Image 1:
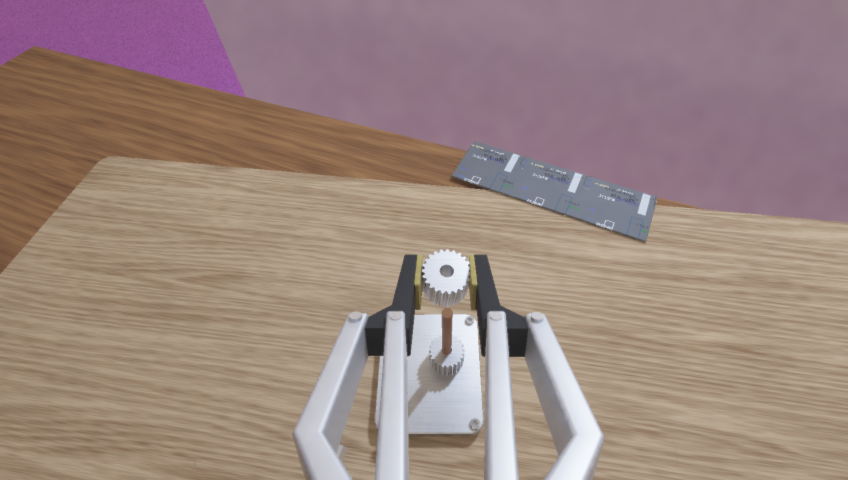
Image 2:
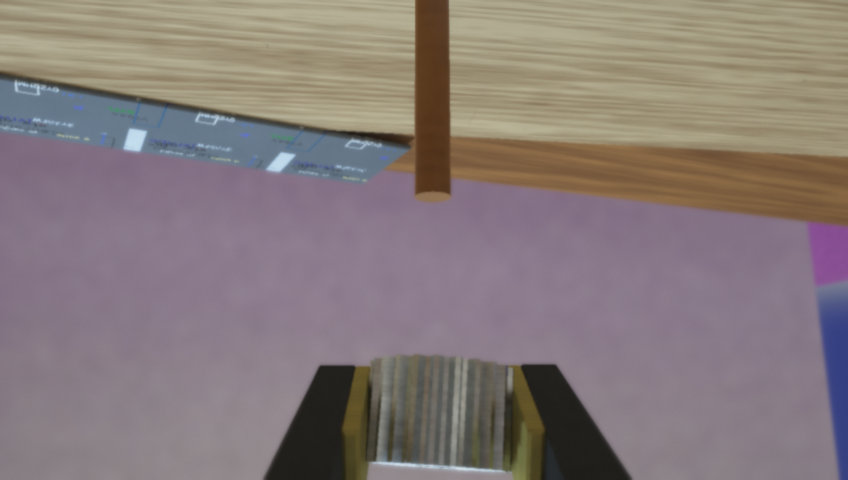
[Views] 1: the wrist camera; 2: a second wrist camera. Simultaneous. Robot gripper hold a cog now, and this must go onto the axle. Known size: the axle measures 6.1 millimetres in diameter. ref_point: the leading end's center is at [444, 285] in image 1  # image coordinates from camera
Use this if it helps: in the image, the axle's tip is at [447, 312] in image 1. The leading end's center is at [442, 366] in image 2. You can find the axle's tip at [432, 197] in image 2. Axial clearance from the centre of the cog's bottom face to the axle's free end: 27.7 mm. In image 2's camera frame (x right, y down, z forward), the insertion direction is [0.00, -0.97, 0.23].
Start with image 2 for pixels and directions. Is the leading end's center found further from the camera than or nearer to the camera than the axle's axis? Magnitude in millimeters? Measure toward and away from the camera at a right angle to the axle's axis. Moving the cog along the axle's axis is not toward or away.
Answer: 0.8 mm further
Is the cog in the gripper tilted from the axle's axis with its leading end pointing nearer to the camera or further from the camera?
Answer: further
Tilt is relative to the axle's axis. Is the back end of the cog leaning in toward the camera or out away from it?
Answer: toward
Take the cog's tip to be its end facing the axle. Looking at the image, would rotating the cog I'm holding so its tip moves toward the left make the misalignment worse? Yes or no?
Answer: No
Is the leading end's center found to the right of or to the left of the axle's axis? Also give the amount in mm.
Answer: 1.4 mm right
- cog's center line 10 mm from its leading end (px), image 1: [446, 276]
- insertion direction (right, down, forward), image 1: [0.03, 0.59, 0.81]
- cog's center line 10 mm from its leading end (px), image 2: [438, 431]
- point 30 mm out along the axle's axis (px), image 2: [433, 381]
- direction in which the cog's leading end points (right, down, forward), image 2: [0.07, -0.95, 0.31]
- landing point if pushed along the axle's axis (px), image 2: [441, 198]
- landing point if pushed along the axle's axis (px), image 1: [444, 311]
